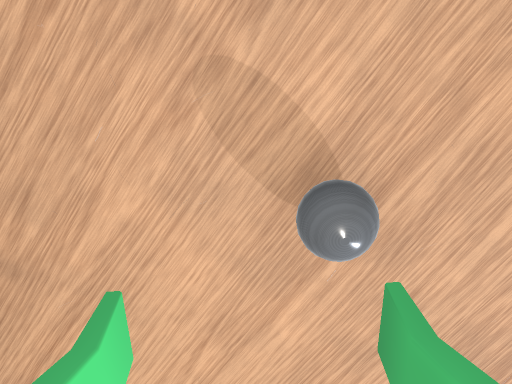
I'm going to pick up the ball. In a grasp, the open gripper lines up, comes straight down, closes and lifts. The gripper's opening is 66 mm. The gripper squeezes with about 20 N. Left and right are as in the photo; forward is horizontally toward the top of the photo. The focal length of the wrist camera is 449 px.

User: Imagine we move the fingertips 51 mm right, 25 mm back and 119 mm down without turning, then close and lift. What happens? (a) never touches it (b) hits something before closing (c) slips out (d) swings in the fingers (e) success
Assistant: c

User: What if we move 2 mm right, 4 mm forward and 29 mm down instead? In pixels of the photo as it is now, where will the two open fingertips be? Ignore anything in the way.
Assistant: (154, 255) and (363, 248)
